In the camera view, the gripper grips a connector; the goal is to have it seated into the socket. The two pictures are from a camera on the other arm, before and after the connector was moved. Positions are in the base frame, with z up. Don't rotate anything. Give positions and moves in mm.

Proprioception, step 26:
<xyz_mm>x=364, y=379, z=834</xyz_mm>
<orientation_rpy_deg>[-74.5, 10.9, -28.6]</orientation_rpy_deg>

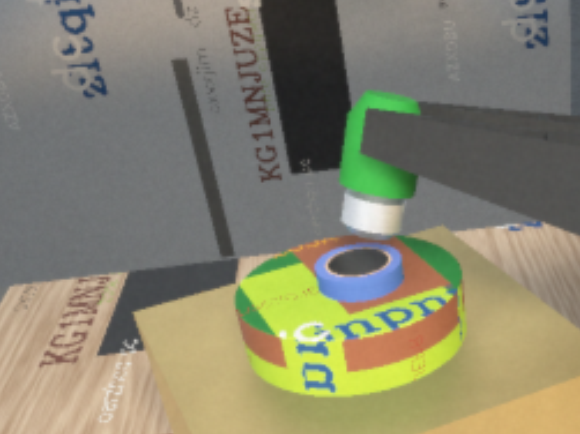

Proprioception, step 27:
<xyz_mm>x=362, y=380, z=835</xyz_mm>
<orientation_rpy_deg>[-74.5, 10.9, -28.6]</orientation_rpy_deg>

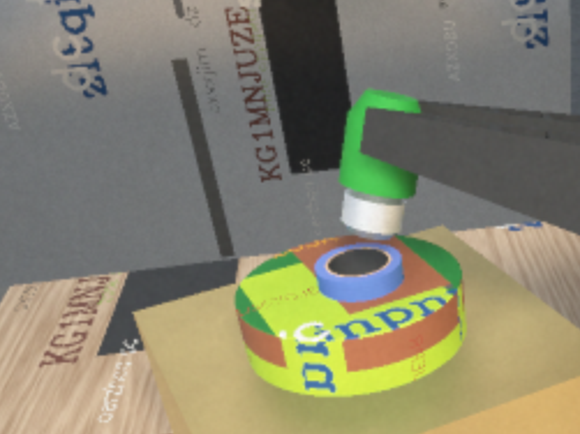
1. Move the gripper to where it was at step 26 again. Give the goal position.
x=364, y=379, z=834
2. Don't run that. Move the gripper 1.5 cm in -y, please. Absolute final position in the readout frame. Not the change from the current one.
x=362, y=365, z=835
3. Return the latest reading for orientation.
[-74.5, 10.9, -28.6]
